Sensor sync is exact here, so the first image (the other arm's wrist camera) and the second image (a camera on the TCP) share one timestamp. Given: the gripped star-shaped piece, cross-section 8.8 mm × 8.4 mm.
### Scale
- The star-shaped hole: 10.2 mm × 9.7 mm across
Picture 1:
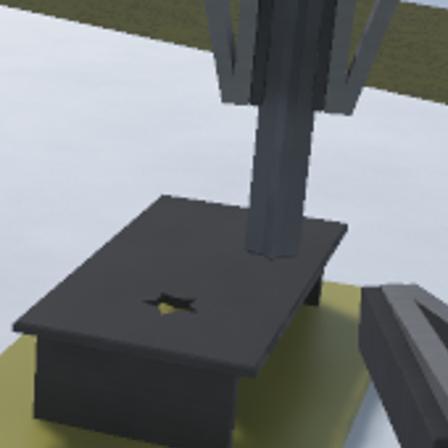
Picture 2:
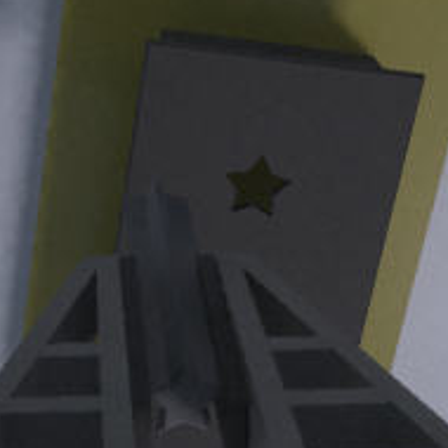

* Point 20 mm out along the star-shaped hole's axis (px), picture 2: [276, 241]
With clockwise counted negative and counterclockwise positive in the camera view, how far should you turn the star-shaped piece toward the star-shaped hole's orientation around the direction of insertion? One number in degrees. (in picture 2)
-9°
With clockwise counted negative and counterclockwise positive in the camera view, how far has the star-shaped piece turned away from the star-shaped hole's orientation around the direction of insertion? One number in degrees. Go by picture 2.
+9°
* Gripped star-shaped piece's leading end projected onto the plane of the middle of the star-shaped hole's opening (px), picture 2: [150, 178]
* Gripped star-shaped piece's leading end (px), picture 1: [271, 253]
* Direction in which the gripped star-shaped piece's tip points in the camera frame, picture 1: [-0.06, 0.93, 0.36]
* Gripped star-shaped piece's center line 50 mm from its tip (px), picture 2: [182, 386]
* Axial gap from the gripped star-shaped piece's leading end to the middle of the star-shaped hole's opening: 11.6 mm
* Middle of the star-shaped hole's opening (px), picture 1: [172, 303]
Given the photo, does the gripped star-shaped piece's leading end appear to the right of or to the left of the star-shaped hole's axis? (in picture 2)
Left
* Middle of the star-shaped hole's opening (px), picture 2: [256, 187]
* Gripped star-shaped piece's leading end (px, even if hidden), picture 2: [154, 207]
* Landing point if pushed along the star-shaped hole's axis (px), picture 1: [264, 319]
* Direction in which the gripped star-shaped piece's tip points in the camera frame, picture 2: [-0.01, -0.41, 0.91]
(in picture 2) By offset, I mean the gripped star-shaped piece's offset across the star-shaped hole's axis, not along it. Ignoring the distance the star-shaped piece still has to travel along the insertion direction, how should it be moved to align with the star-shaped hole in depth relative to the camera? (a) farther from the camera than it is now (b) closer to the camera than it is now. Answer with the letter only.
a
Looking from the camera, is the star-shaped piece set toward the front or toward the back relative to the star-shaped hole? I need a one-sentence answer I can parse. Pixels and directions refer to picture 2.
It is set toward the front.
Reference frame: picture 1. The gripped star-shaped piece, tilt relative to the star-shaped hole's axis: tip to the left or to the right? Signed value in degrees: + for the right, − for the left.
0
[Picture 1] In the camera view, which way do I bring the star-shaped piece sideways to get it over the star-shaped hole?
To the left
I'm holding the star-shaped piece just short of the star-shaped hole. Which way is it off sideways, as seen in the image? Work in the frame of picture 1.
Right.
